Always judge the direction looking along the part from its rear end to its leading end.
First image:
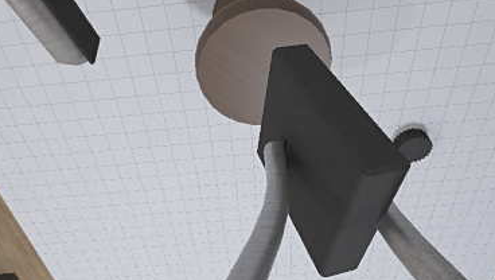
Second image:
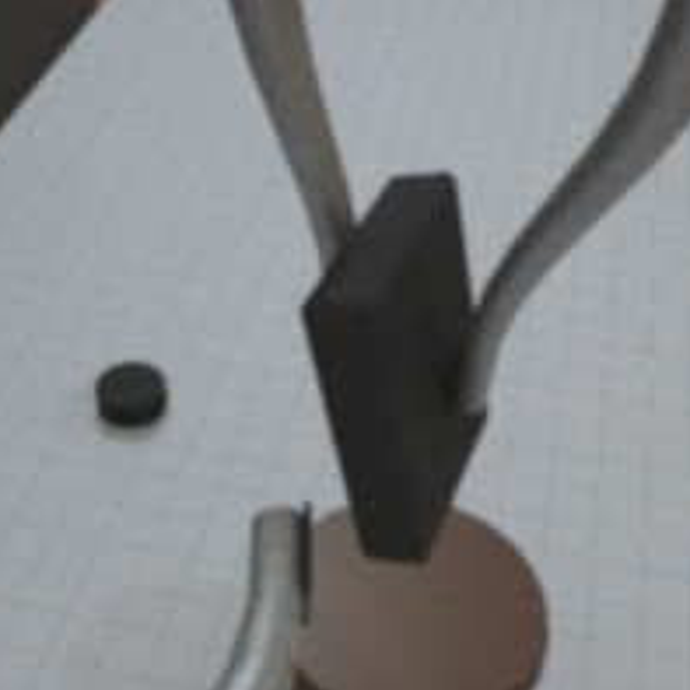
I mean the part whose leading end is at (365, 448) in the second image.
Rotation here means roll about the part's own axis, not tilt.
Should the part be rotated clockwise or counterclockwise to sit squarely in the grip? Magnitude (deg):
18.7° counterclockwise

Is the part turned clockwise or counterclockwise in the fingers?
clockwise

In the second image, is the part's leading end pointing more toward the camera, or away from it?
toward
